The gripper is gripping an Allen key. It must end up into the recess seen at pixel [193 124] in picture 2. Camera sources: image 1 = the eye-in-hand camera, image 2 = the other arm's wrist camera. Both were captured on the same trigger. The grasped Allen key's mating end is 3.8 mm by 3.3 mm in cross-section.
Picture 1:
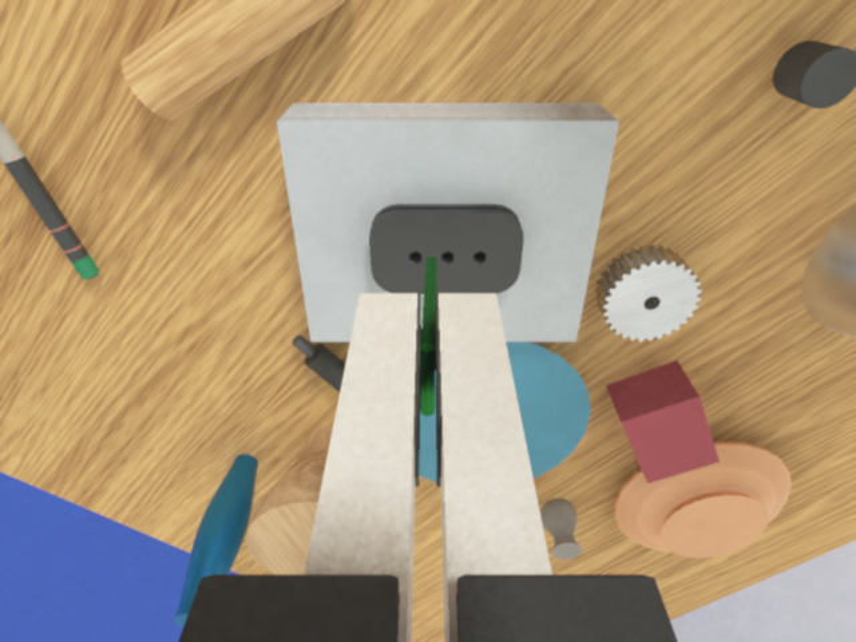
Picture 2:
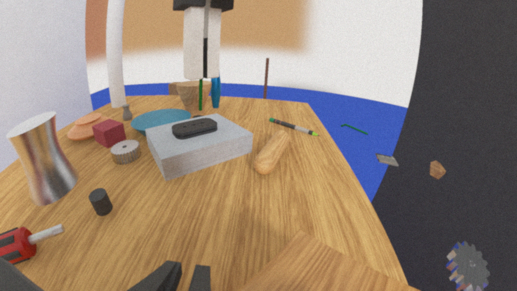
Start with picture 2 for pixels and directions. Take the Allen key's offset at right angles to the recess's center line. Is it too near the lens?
Yes

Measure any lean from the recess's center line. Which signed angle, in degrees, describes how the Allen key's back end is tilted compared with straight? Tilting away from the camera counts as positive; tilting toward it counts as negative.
-2°

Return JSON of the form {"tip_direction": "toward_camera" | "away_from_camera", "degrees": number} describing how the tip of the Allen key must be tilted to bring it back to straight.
{"tip_direction": "toward_camera", "degrees": 2}

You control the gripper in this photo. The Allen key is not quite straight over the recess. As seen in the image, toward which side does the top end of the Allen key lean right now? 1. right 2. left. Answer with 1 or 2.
1

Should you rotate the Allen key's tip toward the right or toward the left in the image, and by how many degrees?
Toward the right, 2°

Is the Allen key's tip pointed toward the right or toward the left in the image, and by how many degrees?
Toward the left, 2°

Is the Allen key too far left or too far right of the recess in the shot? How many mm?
Right, 8.5 mm

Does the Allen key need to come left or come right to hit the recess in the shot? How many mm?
Left, 8.5 mm
